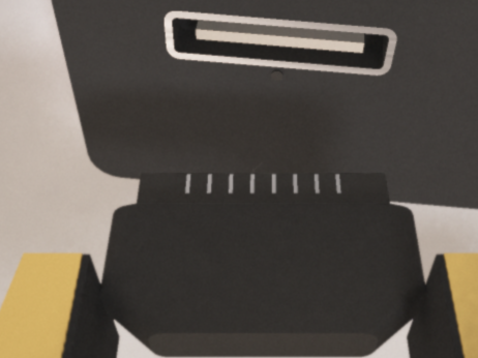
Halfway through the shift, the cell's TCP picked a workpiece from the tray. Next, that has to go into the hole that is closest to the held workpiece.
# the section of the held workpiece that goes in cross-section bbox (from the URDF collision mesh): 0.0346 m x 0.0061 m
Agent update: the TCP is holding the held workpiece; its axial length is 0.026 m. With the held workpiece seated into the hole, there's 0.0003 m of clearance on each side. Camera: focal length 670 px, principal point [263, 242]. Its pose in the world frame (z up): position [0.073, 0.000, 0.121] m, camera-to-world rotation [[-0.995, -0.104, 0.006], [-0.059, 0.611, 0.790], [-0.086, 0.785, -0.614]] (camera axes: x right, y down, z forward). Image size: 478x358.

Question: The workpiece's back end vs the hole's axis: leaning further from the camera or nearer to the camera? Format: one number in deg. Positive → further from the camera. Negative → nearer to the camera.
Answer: 1
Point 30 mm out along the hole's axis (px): [263, 176]
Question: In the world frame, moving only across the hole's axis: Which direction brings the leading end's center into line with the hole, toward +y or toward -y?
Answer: -y
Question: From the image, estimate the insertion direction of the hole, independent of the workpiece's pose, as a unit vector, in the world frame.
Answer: [0.00, 0.00, -1.00]
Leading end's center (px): [263, 186]
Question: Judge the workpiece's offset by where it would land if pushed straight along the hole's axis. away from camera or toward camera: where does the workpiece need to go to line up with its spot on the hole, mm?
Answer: toward camera, 4 mm
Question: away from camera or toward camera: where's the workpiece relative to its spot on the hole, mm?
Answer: away from camera, 4 mm
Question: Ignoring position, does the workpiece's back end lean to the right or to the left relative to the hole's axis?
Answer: Right
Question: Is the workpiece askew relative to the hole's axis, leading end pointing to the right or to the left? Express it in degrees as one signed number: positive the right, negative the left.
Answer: -5
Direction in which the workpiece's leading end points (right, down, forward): [0.00, -0.80, 0.59]
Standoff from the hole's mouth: 28 mm
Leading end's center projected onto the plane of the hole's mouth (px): [277, 65]
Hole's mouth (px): [279, 43]
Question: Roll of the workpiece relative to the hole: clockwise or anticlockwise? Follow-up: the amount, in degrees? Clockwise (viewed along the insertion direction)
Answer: 2° anticlockwise
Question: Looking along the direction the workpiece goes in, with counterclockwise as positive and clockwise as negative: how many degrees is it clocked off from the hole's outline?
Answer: 2°
